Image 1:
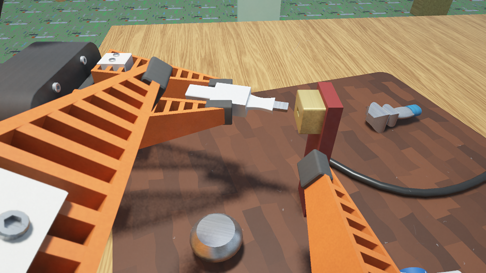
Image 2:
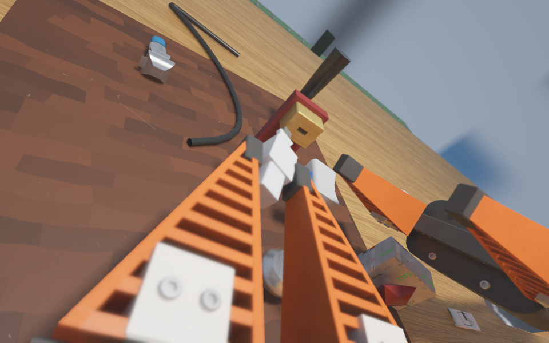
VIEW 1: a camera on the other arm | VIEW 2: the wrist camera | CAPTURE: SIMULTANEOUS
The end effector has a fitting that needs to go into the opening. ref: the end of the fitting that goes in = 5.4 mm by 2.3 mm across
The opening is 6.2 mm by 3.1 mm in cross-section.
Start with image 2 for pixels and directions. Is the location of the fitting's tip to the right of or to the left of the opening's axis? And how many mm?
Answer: 8.1 mm left
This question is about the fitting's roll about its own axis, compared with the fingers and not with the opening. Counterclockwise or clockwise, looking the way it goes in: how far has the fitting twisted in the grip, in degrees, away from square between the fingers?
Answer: clockwise, 15 degrees
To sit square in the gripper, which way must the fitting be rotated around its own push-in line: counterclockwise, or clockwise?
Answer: It must be rotated counterclockwise, by 15 degrees.
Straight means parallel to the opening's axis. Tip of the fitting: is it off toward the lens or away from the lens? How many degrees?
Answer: Away from the lens, 10°
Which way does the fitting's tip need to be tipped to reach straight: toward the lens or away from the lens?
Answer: Toward the lens, by 10°.
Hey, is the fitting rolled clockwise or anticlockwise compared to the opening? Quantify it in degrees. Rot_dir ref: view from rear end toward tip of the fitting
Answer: 13° clockwise
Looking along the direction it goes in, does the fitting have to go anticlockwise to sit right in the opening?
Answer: Yes
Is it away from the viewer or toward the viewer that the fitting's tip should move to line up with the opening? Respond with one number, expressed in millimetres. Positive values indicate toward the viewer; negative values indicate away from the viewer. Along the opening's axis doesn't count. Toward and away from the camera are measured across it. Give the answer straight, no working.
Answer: -3.9
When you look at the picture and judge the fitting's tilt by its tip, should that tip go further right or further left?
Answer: The tip should go further left.
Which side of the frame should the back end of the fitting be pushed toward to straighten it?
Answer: Right
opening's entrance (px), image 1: [298, 111]
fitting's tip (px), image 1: [288, 107]
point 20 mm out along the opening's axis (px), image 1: [260, 111]
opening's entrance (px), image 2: [302, 131]
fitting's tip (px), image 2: [287, 131]
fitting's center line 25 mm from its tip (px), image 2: [278, 152]
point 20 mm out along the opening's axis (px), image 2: [305, 153]
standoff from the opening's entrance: 4.0 mm
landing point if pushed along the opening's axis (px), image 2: [286, 127]
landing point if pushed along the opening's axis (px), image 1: [295, 107]
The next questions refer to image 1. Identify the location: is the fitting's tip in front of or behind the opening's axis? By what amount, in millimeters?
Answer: 8.7 mm behind
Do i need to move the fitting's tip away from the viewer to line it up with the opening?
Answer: no
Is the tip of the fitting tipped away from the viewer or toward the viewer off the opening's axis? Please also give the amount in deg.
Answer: 12° toward
